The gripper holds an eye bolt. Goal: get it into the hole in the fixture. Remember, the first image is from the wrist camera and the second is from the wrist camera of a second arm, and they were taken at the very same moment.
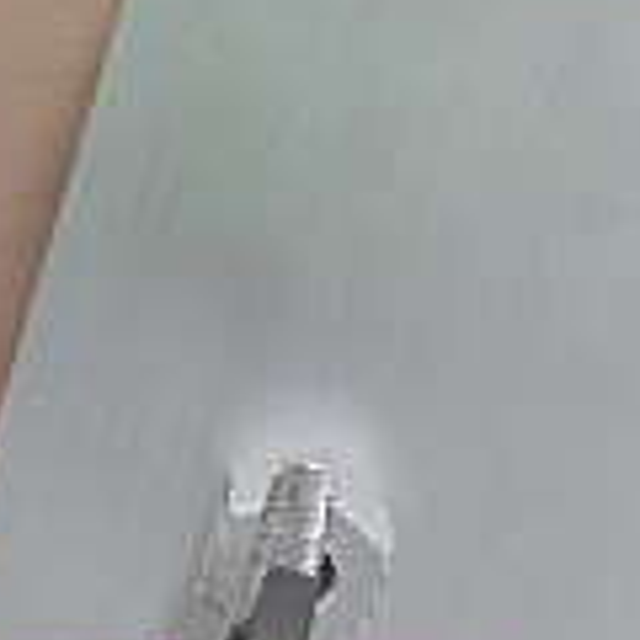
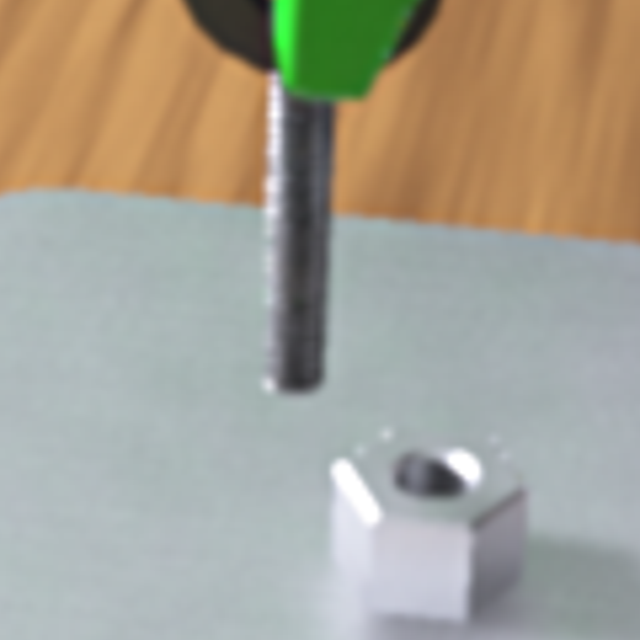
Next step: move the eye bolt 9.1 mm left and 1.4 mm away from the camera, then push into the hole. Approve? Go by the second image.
No. That move goes the wrong way. Tilt the eye bolt's rear end 5° away from the camera, pivoting on its tip. Shift the eye bolt 9.1 mm right and 1.4 mm away from the camera. Then guide it straight in.
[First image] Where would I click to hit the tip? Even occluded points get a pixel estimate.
(302, 490)
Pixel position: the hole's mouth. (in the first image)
(297, 577)
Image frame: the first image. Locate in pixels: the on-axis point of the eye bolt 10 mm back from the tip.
(285, 557)
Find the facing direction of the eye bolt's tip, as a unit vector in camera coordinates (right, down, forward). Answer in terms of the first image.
[-0.09, -0.32, 0.94]
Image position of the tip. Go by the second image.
(293, 379)
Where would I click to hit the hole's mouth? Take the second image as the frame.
(433, 474)
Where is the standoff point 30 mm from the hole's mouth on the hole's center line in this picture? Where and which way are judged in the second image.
(458, 50)
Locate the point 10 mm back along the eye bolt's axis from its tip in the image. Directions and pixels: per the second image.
(298, 248)
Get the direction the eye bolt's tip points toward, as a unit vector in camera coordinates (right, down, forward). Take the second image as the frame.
[-0.02, 0.75, 0.66]
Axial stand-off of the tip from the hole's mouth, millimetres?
7.7 mm
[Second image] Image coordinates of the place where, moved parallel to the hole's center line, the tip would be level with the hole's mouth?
(291, 480)
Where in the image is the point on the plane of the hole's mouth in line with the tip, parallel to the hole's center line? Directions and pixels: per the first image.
(302, 444)
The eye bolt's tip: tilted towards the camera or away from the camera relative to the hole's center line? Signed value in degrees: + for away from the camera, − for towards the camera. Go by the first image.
0
